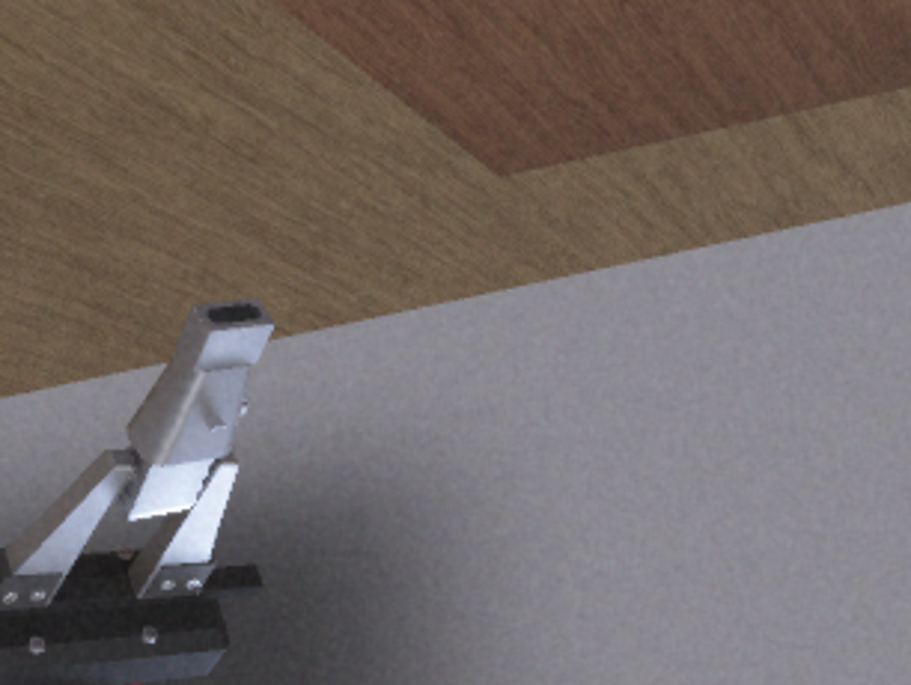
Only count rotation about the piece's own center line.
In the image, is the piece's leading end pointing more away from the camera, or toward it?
toward
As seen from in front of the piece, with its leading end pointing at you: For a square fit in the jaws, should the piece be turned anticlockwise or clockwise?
clockwise
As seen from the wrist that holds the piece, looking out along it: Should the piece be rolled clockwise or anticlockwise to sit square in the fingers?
anticlockwise
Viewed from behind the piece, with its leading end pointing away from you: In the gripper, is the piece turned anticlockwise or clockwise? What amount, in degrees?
clockwise, 9 degrees
